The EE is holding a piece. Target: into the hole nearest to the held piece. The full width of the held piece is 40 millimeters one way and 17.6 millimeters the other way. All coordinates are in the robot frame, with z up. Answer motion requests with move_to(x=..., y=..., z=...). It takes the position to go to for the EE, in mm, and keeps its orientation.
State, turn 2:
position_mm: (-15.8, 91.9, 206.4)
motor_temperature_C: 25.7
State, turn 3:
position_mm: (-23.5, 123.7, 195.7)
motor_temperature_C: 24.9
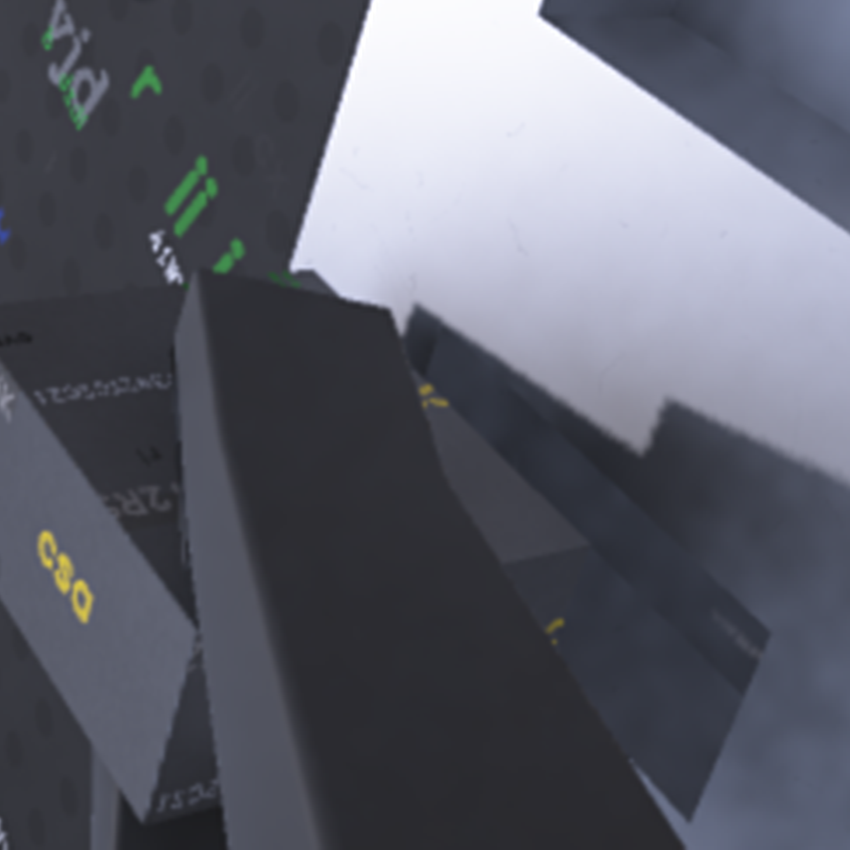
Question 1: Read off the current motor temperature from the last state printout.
24.9 C
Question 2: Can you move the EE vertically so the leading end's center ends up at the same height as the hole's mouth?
move_to(x=-23.5, y=123.7, z=190.7)
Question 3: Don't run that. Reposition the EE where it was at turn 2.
move_to(x=-15.8, y=91.9, z=206.4)
